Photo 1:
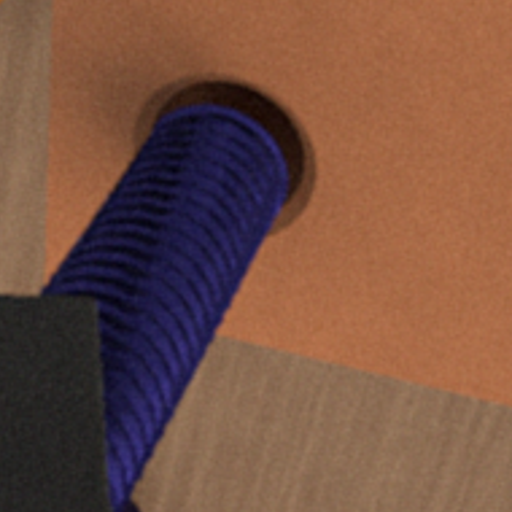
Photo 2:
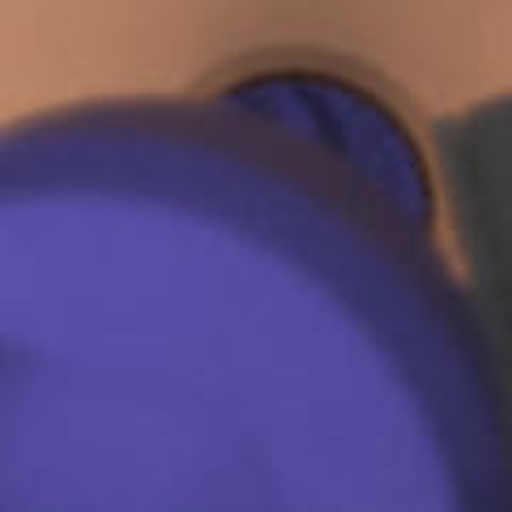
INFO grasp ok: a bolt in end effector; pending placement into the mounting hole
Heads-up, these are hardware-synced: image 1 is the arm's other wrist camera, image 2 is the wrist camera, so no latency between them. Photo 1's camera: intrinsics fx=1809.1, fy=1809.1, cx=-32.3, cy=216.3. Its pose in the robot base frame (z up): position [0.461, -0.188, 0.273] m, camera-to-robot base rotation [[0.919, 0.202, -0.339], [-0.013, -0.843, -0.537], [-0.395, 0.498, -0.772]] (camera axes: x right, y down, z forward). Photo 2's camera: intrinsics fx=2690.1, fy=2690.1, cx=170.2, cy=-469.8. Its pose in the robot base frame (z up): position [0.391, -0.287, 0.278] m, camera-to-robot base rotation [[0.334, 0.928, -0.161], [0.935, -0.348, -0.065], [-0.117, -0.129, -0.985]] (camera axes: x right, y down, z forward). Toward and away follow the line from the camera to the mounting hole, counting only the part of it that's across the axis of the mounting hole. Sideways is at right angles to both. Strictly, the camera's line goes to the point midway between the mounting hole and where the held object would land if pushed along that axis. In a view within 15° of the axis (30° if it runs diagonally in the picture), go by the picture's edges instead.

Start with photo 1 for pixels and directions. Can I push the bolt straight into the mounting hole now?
Yes. It's lined up and straight, so slide it straight in.
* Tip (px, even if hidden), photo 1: [216, 168]
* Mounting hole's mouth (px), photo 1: [222, 159]
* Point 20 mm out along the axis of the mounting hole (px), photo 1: [175, 236]
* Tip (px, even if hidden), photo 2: [292, 217]
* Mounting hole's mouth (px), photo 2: [294, 213]
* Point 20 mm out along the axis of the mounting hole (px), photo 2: [273, 250]
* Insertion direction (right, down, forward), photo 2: [0.12, 0.13, 0.98]
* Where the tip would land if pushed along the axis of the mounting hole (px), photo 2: [294, 213]
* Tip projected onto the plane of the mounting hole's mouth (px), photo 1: [222, 159]
